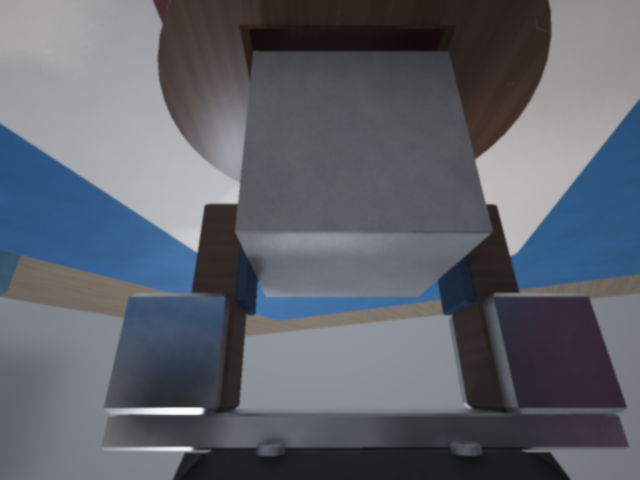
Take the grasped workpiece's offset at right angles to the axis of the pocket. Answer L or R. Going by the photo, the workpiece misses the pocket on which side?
R
